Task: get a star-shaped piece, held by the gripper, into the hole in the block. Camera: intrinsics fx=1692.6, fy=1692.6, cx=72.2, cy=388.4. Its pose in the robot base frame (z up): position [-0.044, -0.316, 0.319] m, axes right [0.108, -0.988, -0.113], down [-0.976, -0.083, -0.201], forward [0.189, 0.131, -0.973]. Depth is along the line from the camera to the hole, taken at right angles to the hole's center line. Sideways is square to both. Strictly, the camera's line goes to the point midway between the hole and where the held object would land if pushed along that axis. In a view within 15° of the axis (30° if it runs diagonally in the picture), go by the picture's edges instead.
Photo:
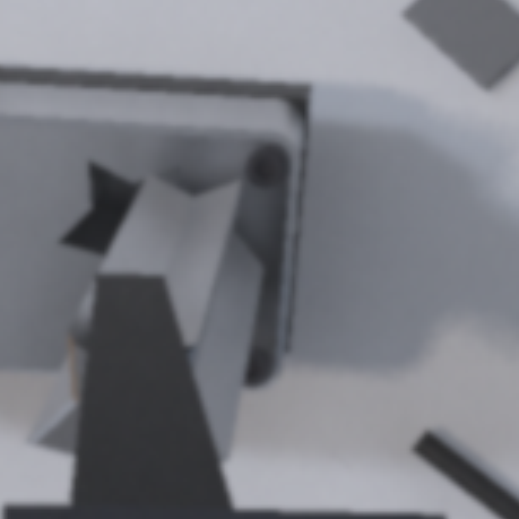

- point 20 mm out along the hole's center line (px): (115, 256)
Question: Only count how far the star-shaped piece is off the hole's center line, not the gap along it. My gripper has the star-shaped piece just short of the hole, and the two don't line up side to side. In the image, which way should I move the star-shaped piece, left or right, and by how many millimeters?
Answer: Left, 10.0 mm
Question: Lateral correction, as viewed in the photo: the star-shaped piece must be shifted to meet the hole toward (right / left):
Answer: Left
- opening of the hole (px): (131, 224)
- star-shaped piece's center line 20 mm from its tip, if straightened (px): (180, 270)
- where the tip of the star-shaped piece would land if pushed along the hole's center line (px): (193, 231)
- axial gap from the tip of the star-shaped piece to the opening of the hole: 4.2 mm
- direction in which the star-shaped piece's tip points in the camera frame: [0.15, -0.33, 0.93]
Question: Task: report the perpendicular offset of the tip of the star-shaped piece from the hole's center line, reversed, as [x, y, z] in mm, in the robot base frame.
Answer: [0.3, 10.5, 0.2]
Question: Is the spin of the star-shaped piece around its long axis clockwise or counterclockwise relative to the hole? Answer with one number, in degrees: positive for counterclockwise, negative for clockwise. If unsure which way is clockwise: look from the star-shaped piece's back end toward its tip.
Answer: 0.0
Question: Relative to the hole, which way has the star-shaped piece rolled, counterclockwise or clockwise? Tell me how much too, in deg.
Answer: 0.0 degrees
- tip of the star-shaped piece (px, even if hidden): (191, 237)
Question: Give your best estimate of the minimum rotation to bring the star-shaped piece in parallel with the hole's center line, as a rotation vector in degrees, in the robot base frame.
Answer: [0, 0, 0]
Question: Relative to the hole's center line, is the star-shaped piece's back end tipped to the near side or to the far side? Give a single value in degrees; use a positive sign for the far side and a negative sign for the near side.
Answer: 0.0
